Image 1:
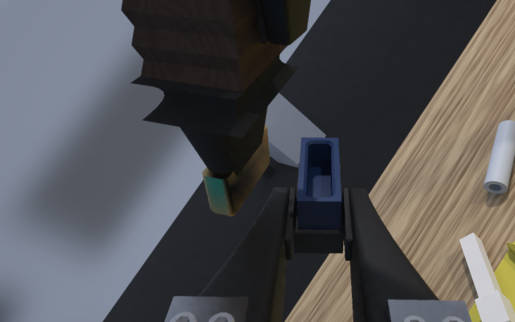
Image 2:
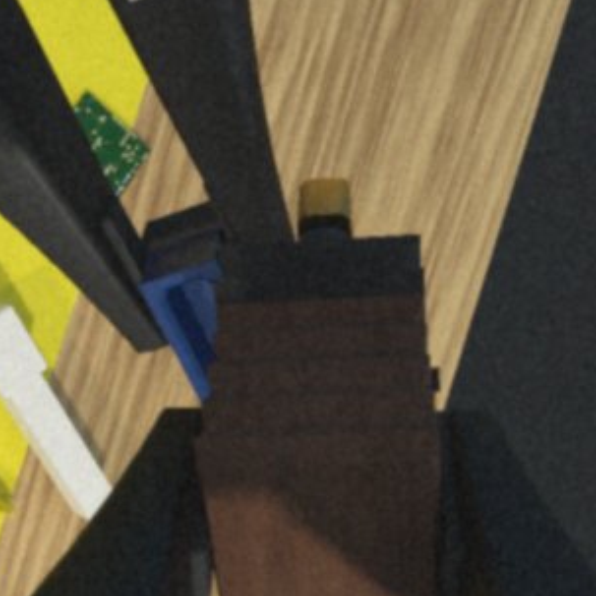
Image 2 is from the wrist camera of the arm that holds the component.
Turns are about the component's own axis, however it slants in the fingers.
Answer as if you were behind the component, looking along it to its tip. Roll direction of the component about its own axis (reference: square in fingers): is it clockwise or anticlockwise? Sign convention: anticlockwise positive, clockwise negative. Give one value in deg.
4
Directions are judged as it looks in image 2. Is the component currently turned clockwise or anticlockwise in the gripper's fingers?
Anticlockwise
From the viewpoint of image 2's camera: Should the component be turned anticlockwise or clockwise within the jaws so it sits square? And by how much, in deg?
Clockwise, 4 degrees
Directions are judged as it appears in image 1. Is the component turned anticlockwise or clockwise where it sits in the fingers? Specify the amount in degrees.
Anticlockwise, 4 degrees
